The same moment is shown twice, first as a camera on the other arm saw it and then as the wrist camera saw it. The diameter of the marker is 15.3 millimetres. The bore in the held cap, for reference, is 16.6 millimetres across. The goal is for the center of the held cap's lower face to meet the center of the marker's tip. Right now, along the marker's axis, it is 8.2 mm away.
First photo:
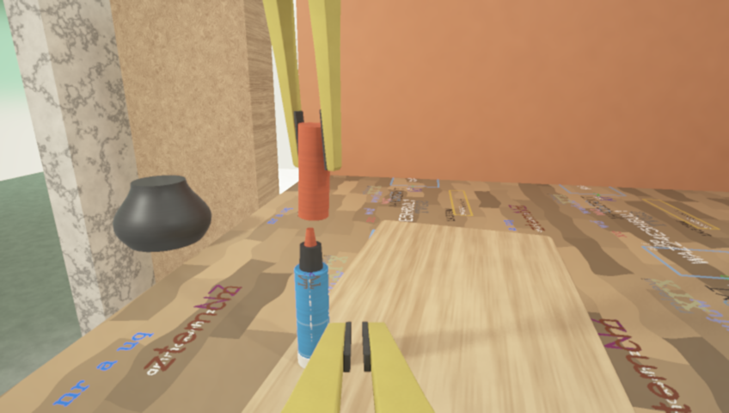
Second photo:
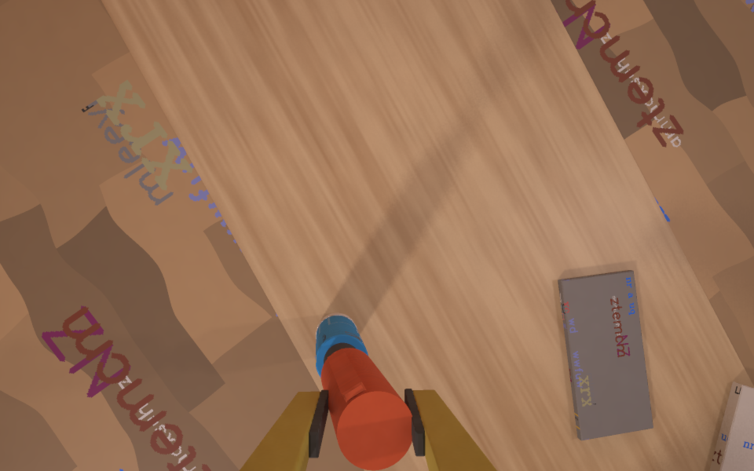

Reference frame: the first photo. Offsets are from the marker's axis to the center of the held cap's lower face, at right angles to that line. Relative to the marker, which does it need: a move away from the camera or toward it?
toward

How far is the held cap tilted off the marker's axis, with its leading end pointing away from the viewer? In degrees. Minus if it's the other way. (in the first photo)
+3

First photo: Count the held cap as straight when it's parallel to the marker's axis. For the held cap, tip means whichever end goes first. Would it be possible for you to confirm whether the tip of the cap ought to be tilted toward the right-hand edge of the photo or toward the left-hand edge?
It ought to be tilted toward the right-hand edge.

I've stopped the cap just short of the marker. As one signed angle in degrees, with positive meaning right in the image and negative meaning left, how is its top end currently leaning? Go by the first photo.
2°

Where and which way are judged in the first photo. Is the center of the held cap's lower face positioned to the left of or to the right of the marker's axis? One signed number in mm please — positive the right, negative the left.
+2.5
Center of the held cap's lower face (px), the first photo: (313,215)
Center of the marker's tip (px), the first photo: (310,228)
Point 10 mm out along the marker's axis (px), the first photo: (309,213)
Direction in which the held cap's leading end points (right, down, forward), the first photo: [-0.06, 0.94, 0.33]
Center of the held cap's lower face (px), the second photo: (348,375)
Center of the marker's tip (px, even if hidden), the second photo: (345,377)
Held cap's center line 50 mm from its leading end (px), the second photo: (372,423)
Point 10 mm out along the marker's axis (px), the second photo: (347,384)
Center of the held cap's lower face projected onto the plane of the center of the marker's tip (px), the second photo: (347,369)
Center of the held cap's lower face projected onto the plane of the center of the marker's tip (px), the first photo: (313,227)

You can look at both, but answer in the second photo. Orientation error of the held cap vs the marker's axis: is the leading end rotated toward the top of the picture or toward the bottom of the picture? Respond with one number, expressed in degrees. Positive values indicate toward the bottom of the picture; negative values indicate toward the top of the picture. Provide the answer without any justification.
0
